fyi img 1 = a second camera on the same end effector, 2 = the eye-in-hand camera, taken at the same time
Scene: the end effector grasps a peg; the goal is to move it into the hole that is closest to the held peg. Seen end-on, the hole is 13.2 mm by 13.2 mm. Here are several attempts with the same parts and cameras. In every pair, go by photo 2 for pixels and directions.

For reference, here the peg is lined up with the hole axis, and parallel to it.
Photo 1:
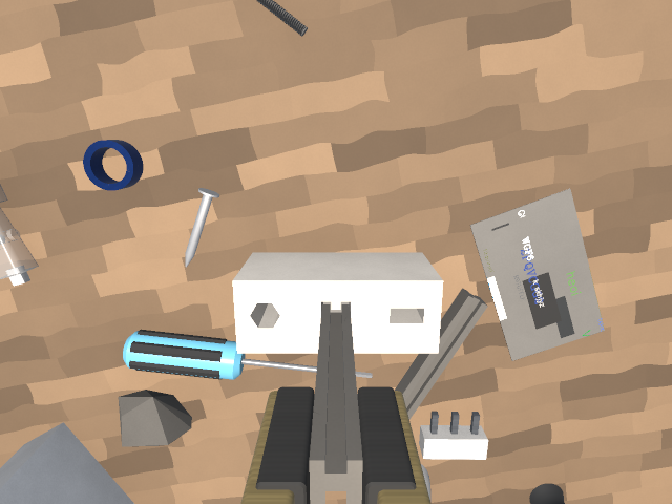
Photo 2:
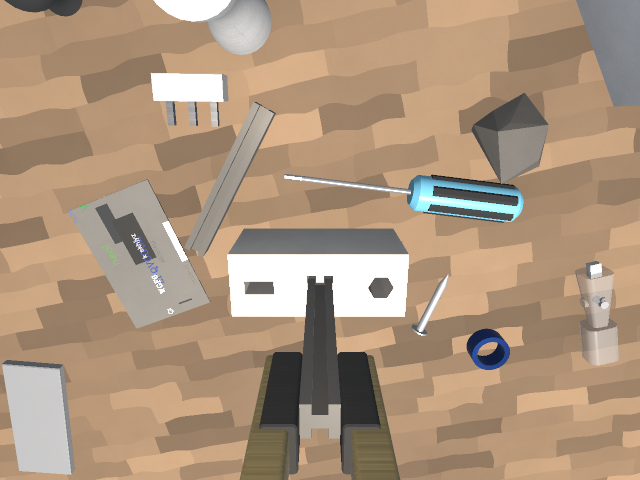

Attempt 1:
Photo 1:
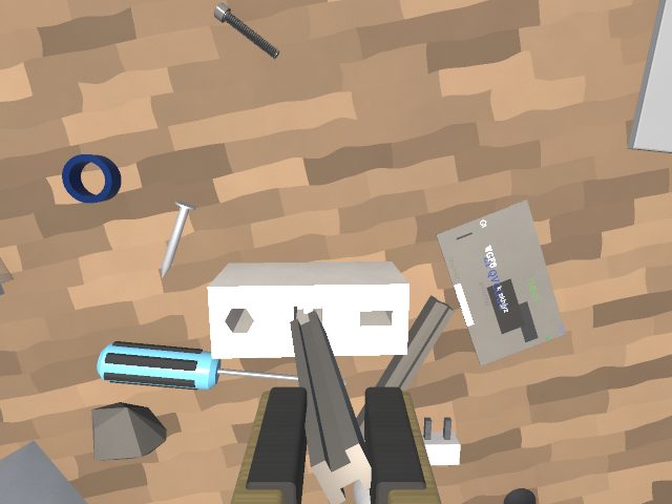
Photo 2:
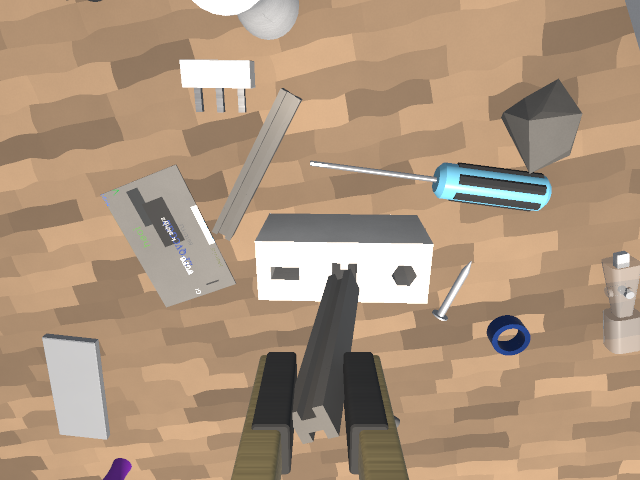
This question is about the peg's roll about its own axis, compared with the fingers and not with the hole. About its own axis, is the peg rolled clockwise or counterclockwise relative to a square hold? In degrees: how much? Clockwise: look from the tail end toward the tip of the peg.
24° counterclockwise
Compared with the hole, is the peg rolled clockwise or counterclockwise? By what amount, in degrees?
24° counterclockwise
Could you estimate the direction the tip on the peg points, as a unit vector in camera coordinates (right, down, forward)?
[0.15, -0.36, 0.92]

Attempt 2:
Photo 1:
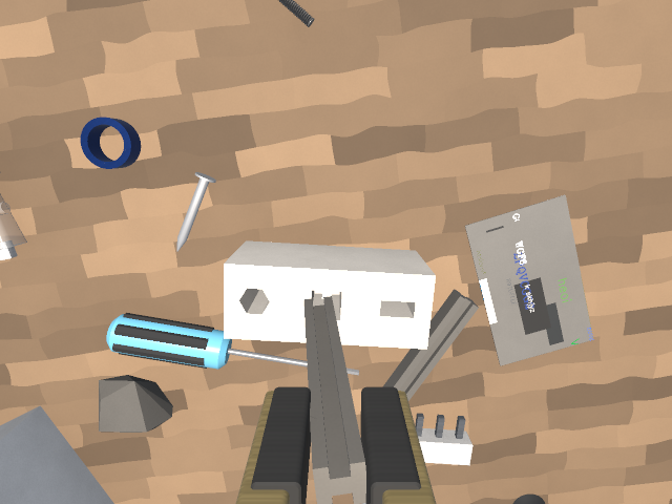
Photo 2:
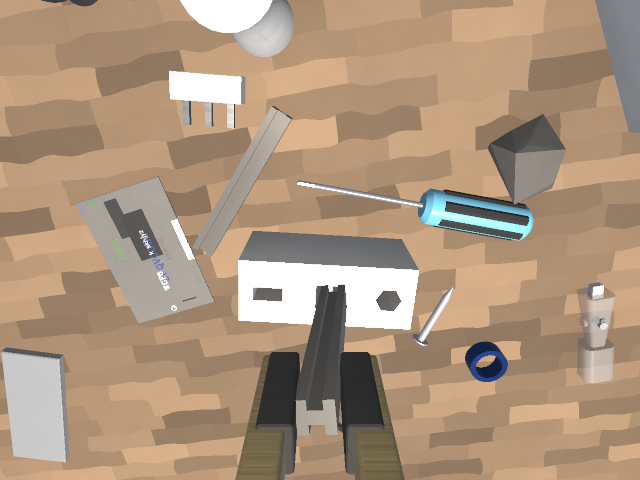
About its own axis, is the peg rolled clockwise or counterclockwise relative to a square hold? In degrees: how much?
5° counterclockwise
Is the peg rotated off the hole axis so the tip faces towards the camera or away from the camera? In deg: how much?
5° away
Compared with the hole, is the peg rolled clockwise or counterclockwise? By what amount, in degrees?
9° counterclockwise
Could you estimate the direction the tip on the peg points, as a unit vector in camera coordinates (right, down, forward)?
[0.09, -0.25, 0.96]

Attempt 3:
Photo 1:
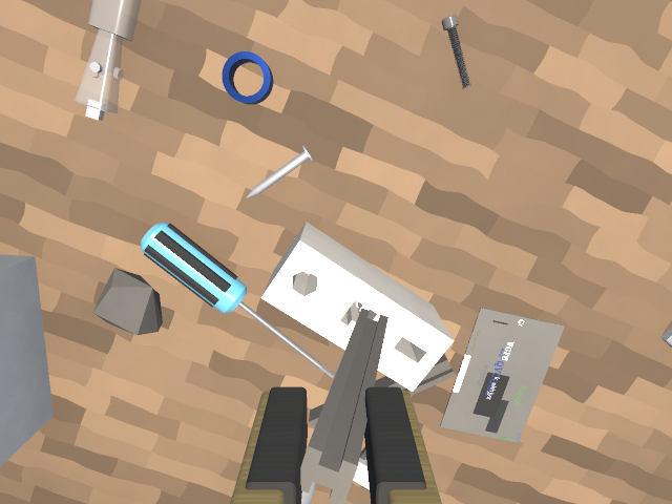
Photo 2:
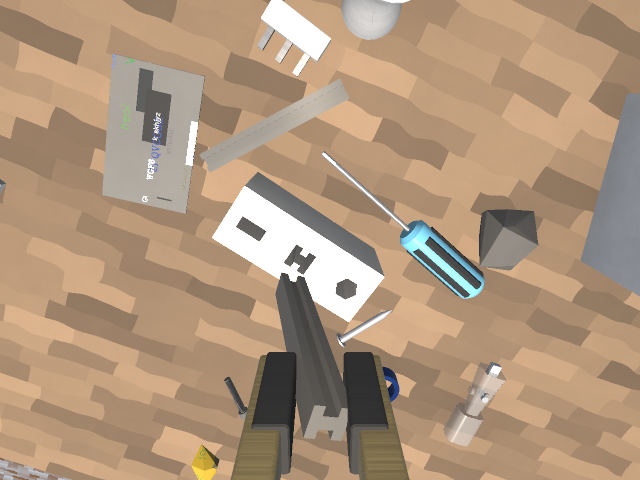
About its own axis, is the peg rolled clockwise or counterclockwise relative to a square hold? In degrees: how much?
16° clockwise
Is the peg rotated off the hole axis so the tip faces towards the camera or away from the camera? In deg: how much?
0°
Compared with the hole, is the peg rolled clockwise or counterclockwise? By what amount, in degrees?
18° counterclockwise
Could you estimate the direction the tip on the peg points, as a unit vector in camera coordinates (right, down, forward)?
[-0.19, -0.34, 0.92]

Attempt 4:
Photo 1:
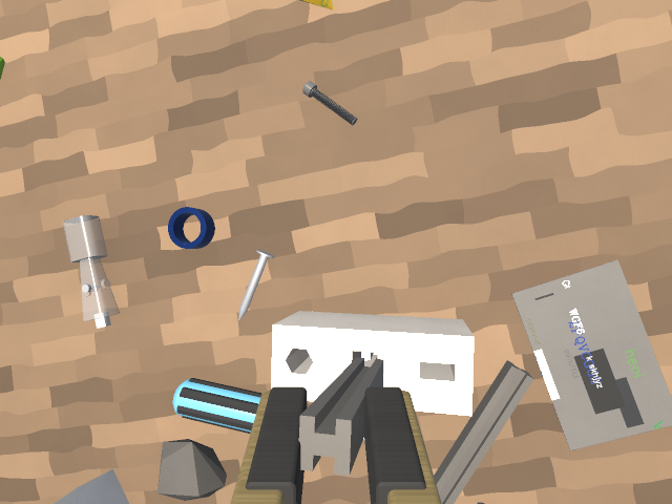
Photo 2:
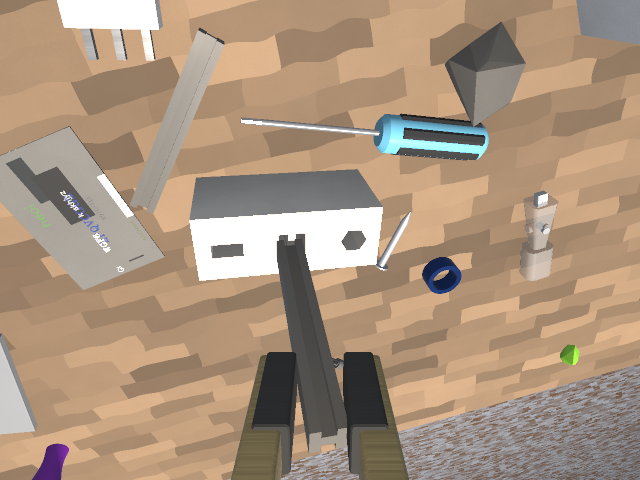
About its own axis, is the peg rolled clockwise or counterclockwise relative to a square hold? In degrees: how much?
2° clockwise
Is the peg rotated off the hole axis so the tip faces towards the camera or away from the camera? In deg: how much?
6° towards
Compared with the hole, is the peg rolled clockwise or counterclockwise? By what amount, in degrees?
0°
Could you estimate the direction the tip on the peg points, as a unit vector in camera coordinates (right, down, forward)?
[-0.19, -0.61, 0.77]
